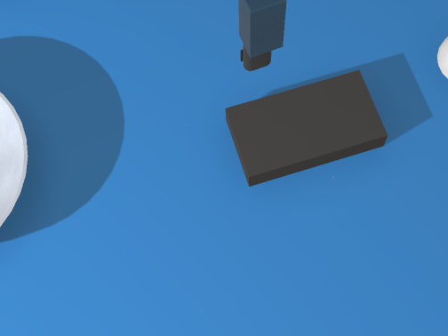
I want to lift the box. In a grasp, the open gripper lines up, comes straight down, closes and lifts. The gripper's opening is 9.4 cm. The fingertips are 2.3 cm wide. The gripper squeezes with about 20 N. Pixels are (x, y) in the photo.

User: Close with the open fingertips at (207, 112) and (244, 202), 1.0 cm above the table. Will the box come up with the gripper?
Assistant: No
